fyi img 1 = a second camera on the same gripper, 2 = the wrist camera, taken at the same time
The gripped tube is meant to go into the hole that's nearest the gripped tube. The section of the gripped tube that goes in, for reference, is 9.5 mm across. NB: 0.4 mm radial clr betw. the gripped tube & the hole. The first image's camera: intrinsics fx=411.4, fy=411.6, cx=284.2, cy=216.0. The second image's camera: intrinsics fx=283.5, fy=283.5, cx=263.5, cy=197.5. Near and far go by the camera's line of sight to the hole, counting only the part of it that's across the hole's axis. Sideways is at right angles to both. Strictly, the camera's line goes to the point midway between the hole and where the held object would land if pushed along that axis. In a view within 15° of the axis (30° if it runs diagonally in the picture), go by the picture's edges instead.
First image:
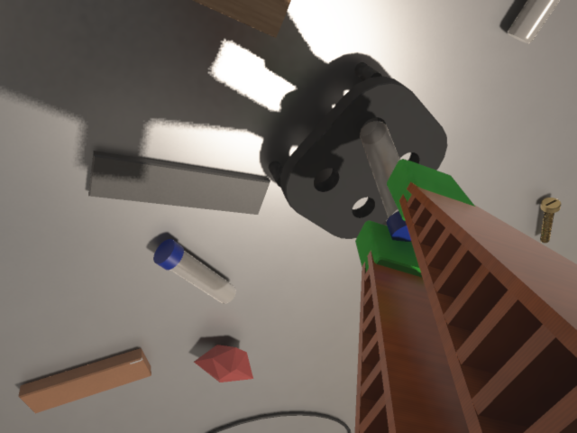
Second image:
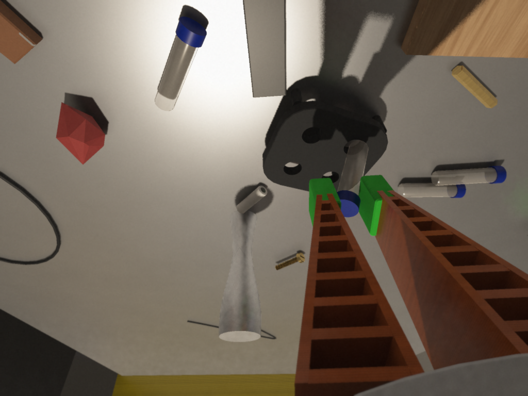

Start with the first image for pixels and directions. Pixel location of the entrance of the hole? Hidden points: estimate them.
(373, 131)
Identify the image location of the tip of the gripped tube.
(372, 130)
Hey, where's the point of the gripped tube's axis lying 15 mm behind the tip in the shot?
(385, 164)
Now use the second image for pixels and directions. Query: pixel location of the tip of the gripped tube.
(358, 147)
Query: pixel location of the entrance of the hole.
(353, 147)
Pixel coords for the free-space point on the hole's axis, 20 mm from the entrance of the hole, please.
(363, 175)
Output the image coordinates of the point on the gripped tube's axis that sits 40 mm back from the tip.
(344, 207)
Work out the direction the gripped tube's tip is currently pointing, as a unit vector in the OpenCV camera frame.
[0.34, -0.73, 0.59]
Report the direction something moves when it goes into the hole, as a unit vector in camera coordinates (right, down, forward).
[-0.02, -0.77, 0.64]
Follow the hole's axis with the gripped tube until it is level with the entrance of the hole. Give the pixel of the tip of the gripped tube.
(357, 142)
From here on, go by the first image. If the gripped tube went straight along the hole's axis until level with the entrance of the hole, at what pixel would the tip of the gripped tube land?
(368, 125)
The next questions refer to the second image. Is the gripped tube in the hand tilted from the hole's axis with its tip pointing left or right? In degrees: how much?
Right, 19°
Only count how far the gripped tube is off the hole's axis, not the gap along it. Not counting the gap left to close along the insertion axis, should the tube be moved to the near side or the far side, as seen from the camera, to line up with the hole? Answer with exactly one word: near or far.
far
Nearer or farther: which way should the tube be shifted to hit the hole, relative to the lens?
Farther
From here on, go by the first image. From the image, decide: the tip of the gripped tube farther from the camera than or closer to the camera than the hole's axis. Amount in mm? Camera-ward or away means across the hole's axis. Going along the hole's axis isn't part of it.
Closer, 3.2 mm
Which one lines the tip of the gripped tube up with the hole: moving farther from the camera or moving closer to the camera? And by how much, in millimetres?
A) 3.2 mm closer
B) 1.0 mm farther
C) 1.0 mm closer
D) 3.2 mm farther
D
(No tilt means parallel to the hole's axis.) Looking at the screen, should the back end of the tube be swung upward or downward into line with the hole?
upward
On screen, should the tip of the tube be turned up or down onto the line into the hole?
down
